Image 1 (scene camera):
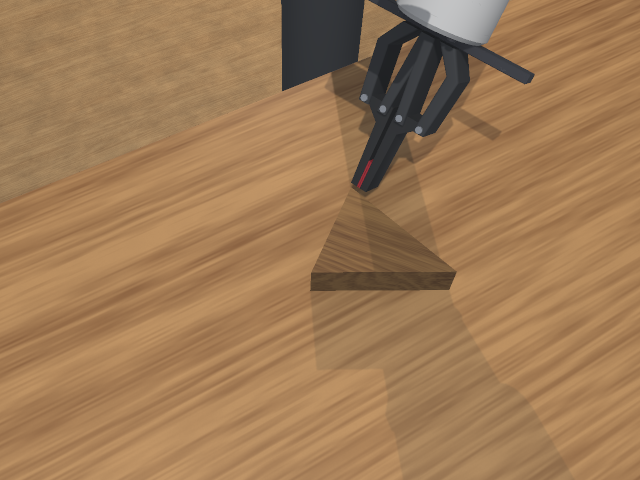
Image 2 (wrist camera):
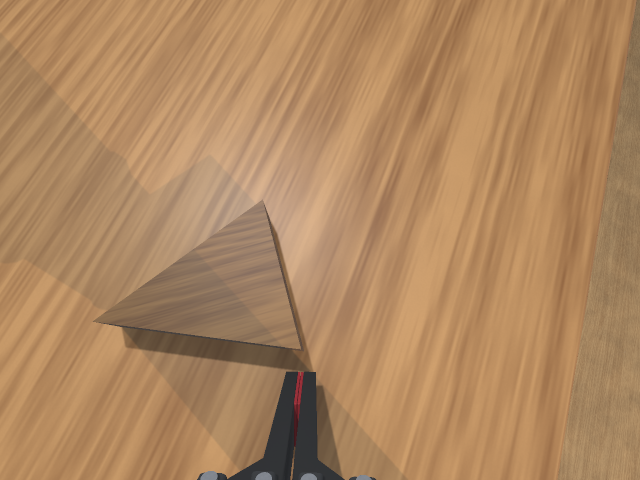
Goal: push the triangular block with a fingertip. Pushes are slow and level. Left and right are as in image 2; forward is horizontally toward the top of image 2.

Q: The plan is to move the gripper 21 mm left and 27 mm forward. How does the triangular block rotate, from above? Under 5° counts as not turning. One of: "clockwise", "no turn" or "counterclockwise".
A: counterclockwise

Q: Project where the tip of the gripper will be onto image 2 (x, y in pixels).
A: (255, 327)
